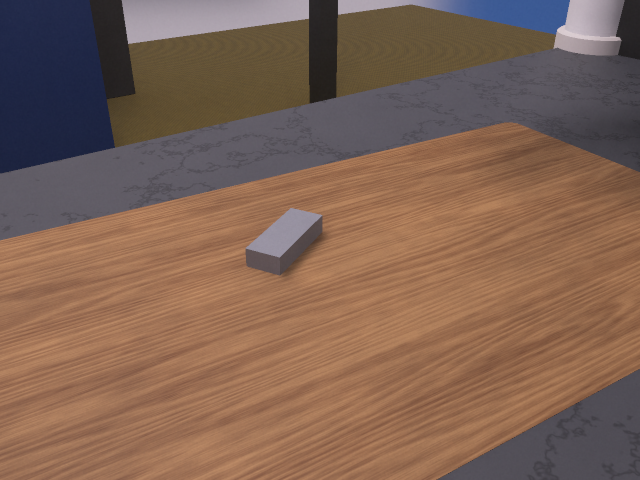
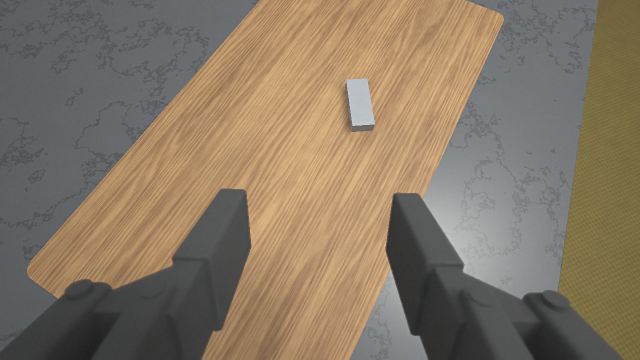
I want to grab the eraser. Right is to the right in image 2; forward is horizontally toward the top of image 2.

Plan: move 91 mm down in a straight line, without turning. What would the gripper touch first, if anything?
Nothing
